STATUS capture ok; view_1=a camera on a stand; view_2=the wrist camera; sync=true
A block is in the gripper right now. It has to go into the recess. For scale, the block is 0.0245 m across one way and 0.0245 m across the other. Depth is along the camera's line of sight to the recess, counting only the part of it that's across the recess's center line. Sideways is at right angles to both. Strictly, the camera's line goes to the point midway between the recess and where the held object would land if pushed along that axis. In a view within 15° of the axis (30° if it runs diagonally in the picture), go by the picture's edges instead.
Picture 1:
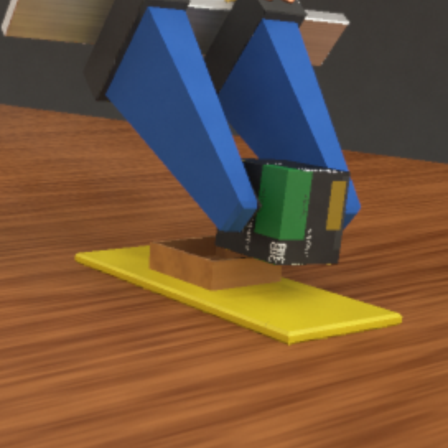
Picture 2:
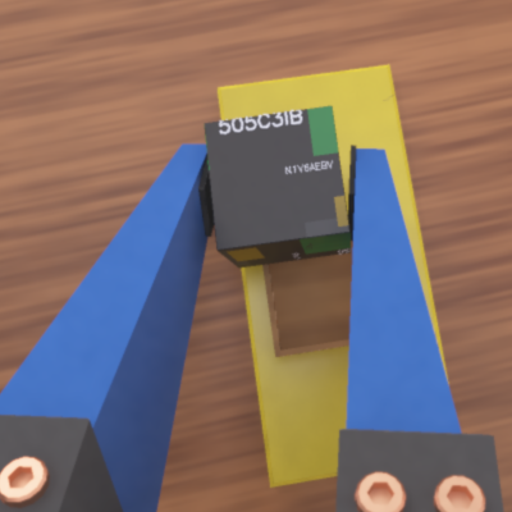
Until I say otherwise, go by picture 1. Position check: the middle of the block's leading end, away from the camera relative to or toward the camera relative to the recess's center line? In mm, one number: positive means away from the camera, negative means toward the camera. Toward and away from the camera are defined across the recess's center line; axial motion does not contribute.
-7.8
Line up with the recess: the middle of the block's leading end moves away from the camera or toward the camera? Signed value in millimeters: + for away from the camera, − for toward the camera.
7.8
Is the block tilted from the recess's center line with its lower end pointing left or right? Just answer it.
left
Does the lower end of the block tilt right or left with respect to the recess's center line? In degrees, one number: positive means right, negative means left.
-4
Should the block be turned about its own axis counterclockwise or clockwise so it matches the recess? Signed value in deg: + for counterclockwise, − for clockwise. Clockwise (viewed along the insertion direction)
1
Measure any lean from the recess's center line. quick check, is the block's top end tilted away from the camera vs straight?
yes
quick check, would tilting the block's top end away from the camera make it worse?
yes
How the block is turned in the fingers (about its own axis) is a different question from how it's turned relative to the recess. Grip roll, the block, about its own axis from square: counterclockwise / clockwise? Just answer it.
counterclockwise
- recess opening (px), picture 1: (214, 247)
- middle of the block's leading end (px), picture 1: (275, 254)
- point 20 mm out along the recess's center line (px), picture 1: (218, 184)
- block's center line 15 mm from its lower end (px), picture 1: (281, 205)
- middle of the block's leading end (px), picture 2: (288, 205)
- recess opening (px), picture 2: (330, 282)
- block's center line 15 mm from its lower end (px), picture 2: (281, 190)
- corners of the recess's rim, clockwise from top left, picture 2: (264, 233), (377, 216), (397, 331), (280, 350)
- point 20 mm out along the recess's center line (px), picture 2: (334, 272)
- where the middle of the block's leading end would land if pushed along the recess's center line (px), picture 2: (288, 206)
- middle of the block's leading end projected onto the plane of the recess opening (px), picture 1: (274, 258)
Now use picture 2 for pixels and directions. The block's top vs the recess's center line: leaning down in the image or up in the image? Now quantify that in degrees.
0°
